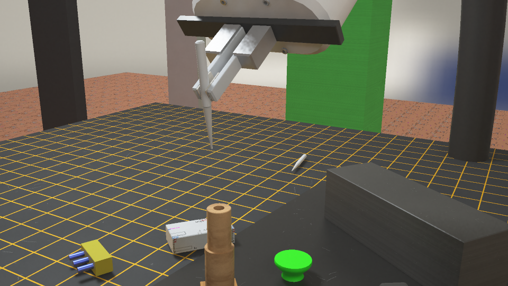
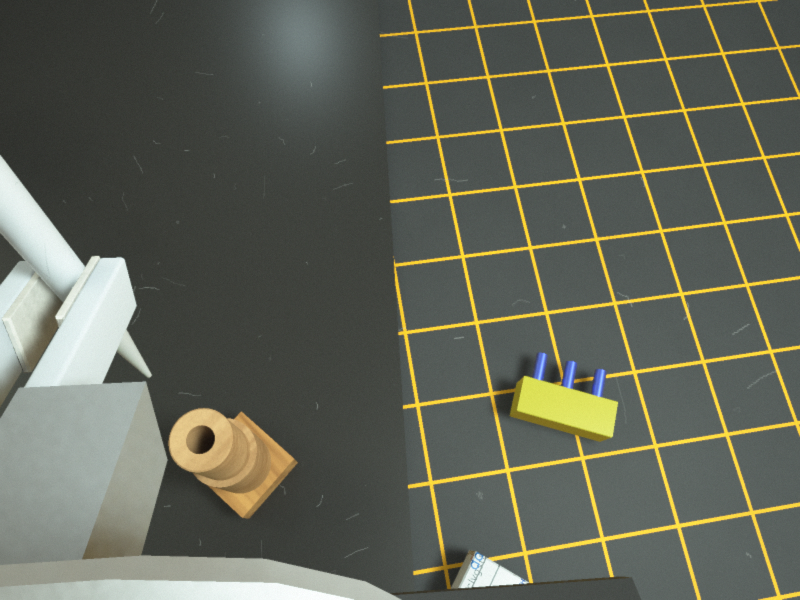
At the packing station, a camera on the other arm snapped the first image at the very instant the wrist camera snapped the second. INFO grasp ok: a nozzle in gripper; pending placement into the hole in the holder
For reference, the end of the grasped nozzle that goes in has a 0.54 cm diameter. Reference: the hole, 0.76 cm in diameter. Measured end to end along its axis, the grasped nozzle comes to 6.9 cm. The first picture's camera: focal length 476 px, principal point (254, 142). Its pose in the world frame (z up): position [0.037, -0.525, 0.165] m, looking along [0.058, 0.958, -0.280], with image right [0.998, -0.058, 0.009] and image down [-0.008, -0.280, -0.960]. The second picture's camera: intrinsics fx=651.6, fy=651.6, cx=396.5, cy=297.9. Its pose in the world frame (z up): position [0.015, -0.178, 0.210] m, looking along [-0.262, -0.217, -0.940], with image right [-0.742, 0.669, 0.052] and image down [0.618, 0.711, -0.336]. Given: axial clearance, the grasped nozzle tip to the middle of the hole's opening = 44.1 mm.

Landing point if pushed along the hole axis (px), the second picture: (198, 412)
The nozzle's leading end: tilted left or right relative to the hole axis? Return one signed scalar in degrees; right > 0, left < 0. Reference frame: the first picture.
5
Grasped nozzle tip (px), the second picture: (148, 375)
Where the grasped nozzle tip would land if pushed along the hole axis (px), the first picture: (212, 211)
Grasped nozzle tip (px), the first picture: (211, 148)
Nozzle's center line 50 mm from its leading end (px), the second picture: (39, 243)
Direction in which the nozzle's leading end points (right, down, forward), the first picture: [0.07, 0.92, 0.40]
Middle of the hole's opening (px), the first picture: (218, 207)
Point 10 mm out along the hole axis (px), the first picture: (218, 194)
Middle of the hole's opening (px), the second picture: (200, 439)
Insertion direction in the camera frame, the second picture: [-0.05, 0.34, 0.94]
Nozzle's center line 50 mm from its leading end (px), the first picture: (203, 73)
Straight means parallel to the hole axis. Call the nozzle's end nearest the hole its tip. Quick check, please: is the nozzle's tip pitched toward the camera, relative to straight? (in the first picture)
No
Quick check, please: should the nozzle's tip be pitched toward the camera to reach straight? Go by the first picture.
Yes
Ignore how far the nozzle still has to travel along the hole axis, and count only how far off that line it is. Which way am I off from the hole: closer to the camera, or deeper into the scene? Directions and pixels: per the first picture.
Closer to the camera.
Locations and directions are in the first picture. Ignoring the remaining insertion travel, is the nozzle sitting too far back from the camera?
No.
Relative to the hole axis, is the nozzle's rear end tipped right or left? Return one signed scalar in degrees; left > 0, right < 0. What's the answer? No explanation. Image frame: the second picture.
1
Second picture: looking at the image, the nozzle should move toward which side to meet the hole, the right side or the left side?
the right side
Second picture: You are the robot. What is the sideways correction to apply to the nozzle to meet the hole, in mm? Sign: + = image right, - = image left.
+1.2 mm
